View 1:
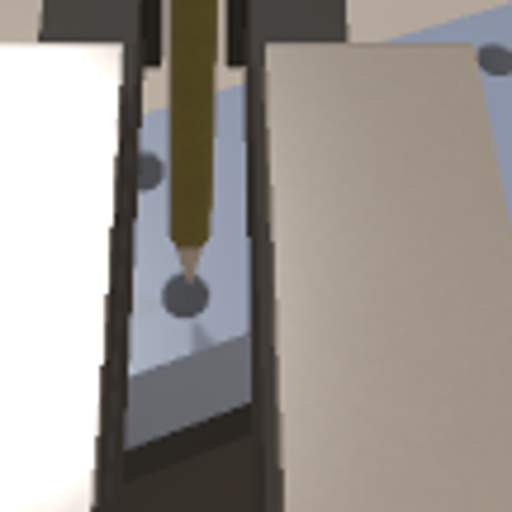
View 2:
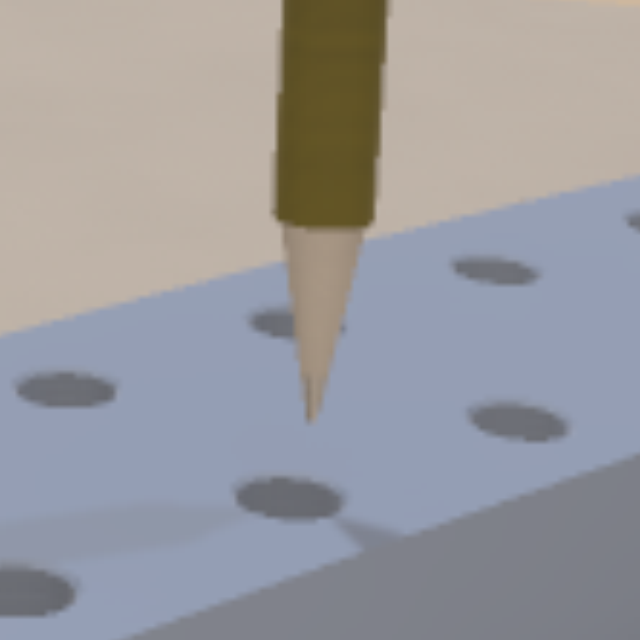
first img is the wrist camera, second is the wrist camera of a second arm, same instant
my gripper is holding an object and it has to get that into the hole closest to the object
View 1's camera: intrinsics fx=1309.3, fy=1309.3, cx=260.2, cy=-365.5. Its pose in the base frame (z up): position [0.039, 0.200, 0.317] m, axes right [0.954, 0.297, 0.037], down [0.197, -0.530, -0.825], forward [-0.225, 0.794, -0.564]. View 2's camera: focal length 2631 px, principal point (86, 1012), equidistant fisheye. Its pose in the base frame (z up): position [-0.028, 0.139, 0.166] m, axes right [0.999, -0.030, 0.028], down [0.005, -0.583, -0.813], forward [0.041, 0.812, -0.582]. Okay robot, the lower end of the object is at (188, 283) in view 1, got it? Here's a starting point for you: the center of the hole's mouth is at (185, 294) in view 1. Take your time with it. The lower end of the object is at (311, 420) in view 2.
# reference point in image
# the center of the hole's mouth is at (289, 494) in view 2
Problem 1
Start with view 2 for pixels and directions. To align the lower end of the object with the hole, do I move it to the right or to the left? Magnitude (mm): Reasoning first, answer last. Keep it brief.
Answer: Bottom at (311, 420), hole at (289, 494)
Gap along the axis ≈ 6.7 mm
Pushed straight in, it lands at (305, 502)
Its miss has a component of 16.3 px to the right
Scale that way ≈ 13.19 px/mm
Offset = 16.3 / 13.19 = 1.2 mm
Final answer: Left, 1.2 mm

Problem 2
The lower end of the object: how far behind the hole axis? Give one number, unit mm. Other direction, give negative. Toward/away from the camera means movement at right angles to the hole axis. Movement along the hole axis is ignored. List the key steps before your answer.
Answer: View 2: bottom at (311, 420), hole at (289, 494)
View 1: bottom at (188, 283), hole at (185, 294)
Let g be the gap along the axis, d the offset away from view 2's camera, and s the offset to the right in view 2
s ≈ 1.2 mm
In view 2 it looks 5.6 mm out along the axis: 0.91 g + 0.41 d = 5.6
In view 1 it looks 1.8 mm out along the axis: 0.48 g + 0.78 d - 0.4 s = 1.8
Solving: g = 6.7 mm, d = -1.2 mm
Final answer: -1.2

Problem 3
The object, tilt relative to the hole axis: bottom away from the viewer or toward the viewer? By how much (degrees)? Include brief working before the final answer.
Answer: If it were straight, the object would be seen about 67° from end-on
It's seen about 69° from end-on
Its upper end leans 69 - 67 = 2° away from the viewer, so its bottom points toward the viewer
Final answer: Toward, 2 degrees

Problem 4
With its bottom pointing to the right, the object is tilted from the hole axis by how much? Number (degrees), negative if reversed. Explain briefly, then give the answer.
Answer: Bottom at (311, 420)
20 mm back along its center line: (326, 161)
If it were straight, that would be at (329, 163)
The difference has a component of 3.1 px to the left
At about 14.02 px/mm, that's 3.1 / 14.02 = 0.2 mm
Its upper end leans asin(0.2 / 20) = 1° that way, so its bottom points to the right
Final answer: 1
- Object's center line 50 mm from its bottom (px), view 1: (192, 100)
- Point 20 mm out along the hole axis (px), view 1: (186, 232)
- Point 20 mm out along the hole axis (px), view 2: (307, 245)
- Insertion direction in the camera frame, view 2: [-0.03, 0.81, 0.58]
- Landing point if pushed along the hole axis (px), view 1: (188, 303)

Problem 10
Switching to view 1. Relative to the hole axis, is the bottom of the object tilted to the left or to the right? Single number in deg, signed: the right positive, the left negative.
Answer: 0
